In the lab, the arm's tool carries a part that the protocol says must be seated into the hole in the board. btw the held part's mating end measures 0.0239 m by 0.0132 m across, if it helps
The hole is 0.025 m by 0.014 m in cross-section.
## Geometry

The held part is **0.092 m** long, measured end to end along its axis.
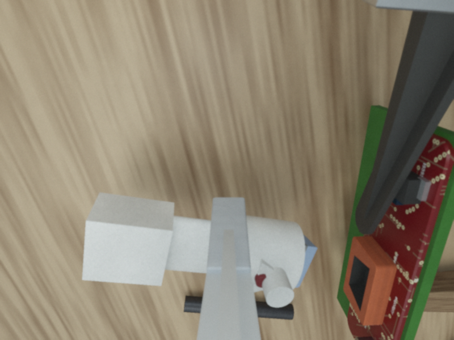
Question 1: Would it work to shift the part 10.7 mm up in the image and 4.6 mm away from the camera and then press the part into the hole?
Not yet. That move goes the wrong way. Tilt the part's tail end 7° down in the image and 13° away from the camera, pivoting on its tip. Twist it 4° counterclockwise, as seen from its tail end. Shift the part 10.7 mm down in the image and 4.6 mm away from the camera. Then slide it straight in.
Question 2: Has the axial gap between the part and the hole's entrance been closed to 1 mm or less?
No
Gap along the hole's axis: 26.0 mm
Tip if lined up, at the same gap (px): x=303, y=282
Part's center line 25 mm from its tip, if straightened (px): x=249, y=260
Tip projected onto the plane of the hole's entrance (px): x=358, y=255
